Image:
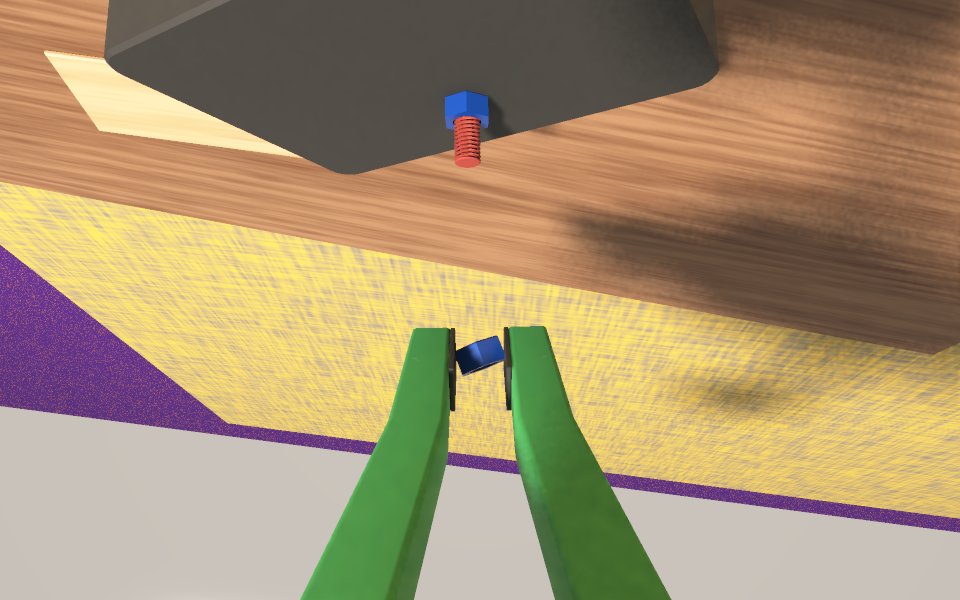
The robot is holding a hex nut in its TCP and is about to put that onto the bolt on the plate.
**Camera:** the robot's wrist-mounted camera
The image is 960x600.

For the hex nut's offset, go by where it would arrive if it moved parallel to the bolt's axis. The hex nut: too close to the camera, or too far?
Too close
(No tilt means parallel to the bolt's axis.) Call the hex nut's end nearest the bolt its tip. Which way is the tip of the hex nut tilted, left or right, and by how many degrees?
Left, 20 degrees
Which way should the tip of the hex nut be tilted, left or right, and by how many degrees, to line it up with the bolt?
Right, 20 degrees
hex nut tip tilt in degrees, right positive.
-20
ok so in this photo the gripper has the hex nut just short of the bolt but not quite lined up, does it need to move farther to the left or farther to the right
farther to the left
